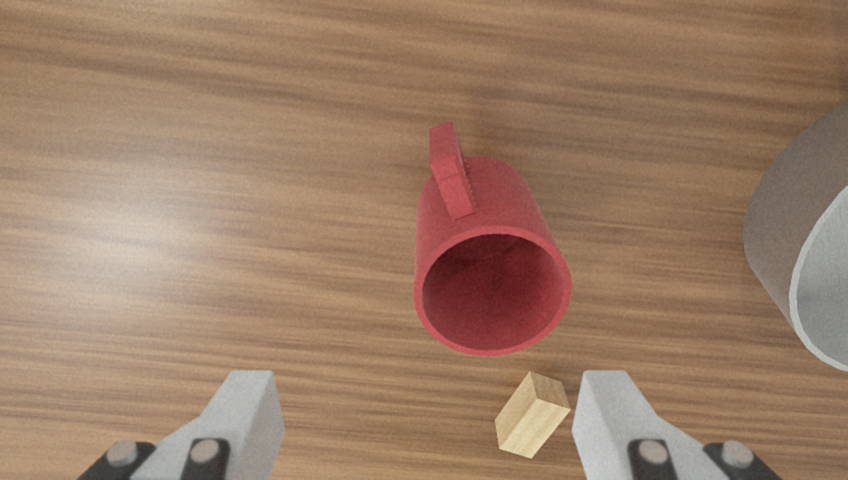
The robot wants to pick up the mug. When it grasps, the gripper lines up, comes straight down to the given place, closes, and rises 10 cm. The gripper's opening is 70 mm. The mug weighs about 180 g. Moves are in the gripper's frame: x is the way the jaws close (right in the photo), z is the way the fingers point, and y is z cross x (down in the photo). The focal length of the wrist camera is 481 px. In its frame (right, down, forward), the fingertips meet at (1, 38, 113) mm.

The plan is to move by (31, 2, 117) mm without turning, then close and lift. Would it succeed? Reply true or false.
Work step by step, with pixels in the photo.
Open fingertips: (418, 204) and (574, 203)
Their height above the table: 63 mm
Way in: clear.
The fingers overlap it by 24 mm from their tips.
Width at the pads: 49 mm
Once gripped, the pads press on it head-on.
Weight: about 180 g
Center of mass: (477, 232), 25 mm horizontally from the middle of where it's gripped
The pads can hold that.
Answer: true

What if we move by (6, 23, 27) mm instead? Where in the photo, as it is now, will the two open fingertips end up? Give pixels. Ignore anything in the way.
(333, 389) and (561, 389)

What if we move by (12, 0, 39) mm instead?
(354, 303) and (582, 303)

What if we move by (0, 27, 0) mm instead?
(294, 475) and (562, 476)

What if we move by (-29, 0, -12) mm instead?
(127, 447) and (455, 447)

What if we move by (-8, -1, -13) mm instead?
(223, 447) and (557, 448)

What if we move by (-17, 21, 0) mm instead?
(224, 461) and (497, 462)

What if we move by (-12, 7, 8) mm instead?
(245, 395) and (517, 396)
